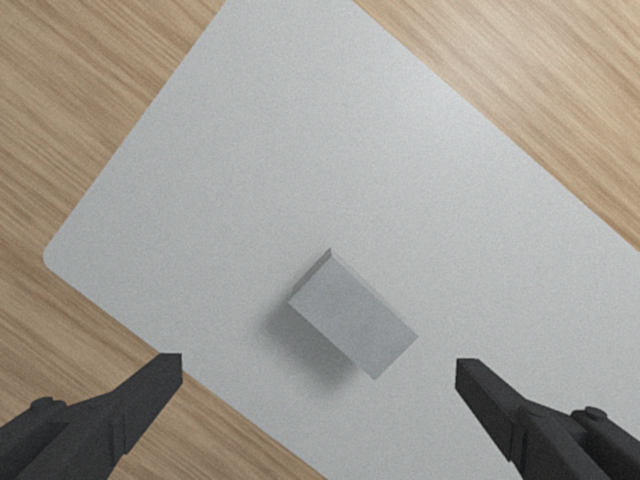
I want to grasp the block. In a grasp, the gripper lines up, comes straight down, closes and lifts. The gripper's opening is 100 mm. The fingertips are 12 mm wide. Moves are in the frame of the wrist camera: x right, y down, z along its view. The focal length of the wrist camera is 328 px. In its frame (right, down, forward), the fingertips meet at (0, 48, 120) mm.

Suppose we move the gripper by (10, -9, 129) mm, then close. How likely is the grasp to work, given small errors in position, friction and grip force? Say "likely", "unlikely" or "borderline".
likely
